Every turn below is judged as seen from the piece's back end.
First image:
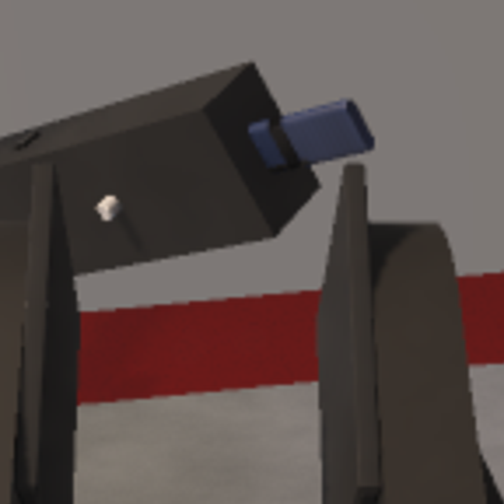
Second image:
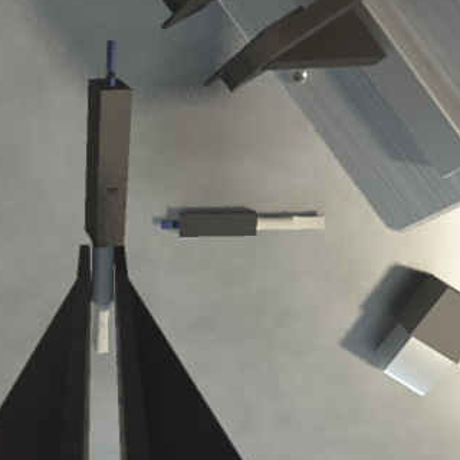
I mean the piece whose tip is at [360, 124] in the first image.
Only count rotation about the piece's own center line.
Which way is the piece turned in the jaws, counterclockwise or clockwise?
clockwise

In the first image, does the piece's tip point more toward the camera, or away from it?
toward
